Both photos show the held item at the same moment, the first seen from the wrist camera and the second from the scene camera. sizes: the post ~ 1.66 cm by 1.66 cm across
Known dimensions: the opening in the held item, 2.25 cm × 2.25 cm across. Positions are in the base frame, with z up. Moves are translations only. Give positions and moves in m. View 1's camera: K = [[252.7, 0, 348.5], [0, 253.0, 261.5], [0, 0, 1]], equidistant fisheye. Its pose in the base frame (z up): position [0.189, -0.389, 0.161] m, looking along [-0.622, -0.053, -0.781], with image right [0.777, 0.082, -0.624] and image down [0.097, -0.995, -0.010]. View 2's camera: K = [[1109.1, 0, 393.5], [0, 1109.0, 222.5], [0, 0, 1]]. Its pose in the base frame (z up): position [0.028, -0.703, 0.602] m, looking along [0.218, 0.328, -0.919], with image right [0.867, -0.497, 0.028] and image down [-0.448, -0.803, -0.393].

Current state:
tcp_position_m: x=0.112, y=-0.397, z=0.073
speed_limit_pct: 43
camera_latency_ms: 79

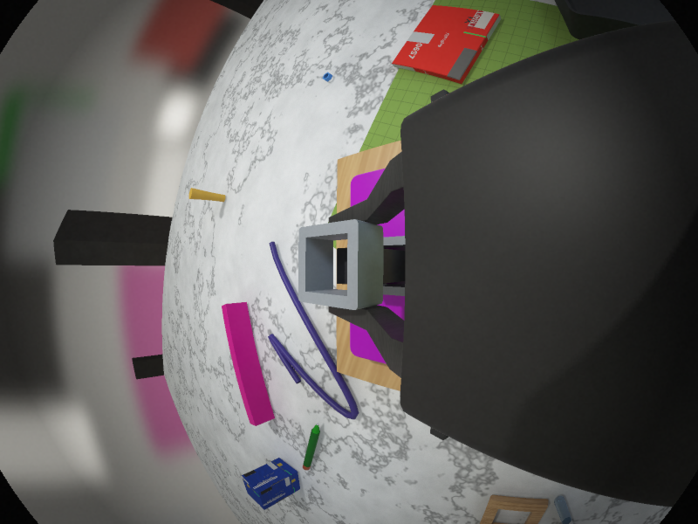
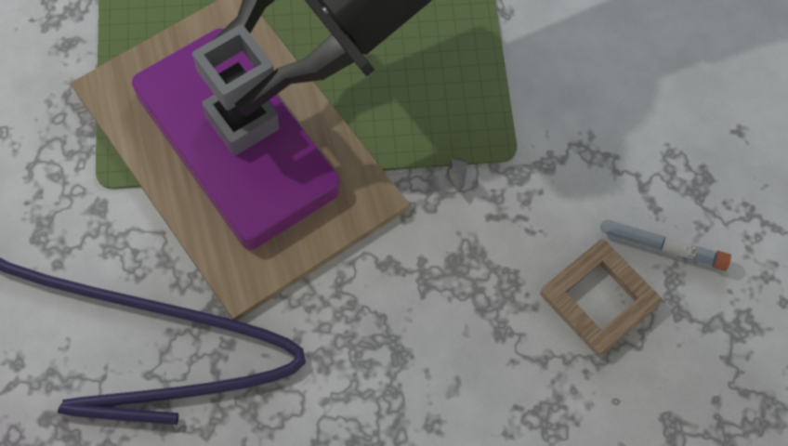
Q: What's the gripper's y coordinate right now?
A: -0.397 m
